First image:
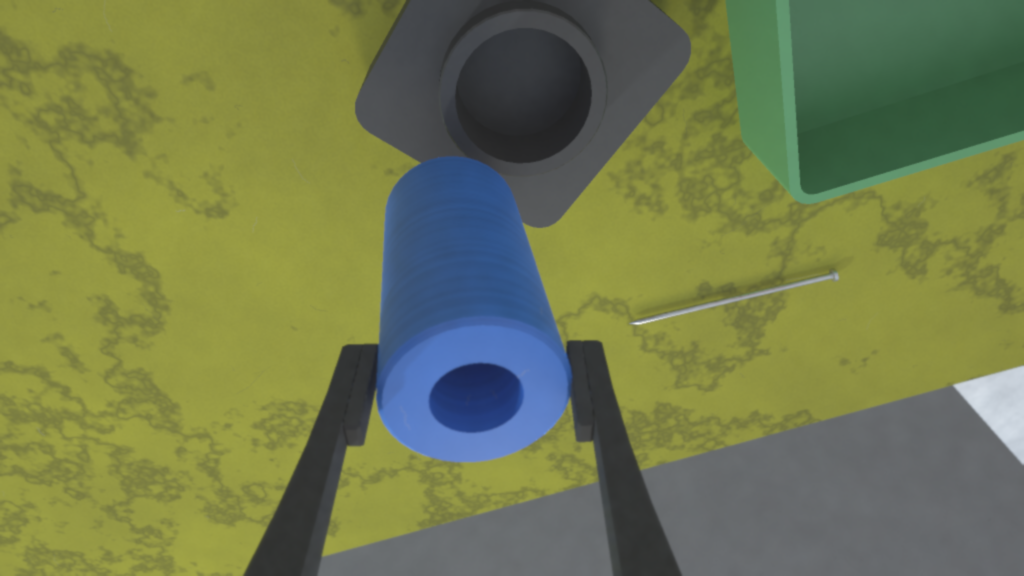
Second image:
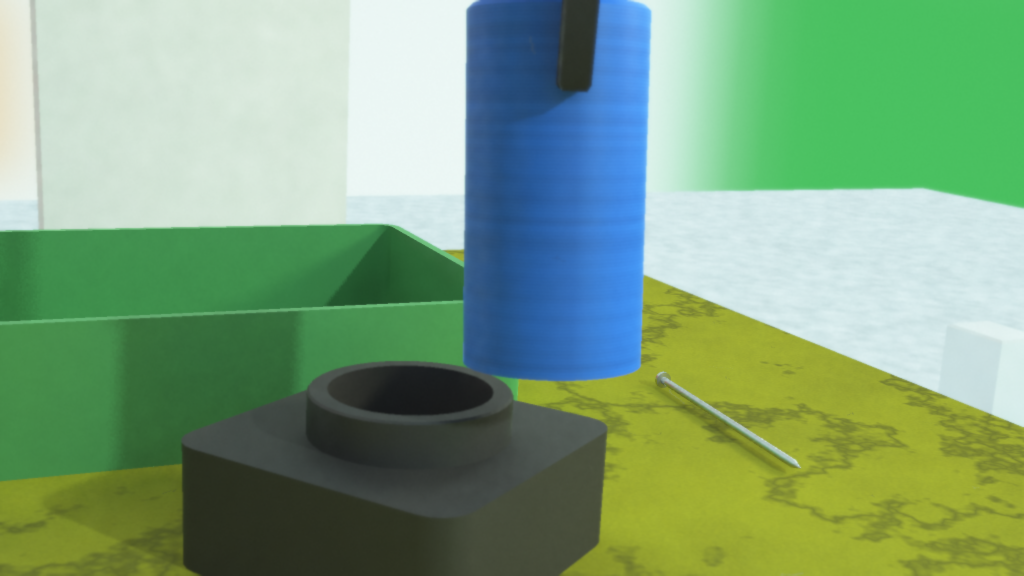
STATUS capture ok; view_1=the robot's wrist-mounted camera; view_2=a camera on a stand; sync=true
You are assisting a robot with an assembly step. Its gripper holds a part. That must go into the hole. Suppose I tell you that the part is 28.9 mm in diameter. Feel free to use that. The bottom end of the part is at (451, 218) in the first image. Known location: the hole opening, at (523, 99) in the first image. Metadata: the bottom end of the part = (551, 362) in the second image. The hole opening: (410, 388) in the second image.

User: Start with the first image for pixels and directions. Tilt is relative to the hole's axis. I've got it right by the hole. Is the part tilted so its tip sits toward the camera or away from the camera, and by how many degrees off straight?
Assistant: Tip away from the camera, 2°
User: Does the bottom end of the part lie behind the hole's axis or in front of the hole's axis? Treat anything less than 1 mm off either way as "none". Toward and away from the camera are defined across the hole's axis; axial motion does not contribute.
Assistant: behind
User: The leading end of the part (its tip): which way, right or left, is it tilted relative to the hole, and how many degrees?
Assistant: Left, 5°
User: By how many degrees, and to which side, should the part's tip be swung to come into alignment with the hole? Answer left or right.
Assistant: 5 degrees, right
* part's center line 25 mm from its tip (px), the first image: (460, 280)
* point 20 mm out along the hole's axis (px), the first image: (531, 136)
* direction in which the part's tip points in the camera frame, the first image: [-0.14, -0.56, 0.82]
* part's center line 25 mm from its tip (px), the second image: (554, 208)
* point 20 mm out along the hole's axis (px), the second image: (414, 278)
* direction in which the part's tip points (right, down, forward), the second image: [-0.02, 0.99, 0.15]
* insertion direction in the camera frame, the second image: [-0.05, 0.97, 0.23]
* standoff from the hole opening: 10 mm
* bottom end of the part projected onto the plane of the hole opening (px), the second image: (547, 422)
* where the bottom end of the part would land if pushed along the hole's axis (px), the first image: (452, 196)
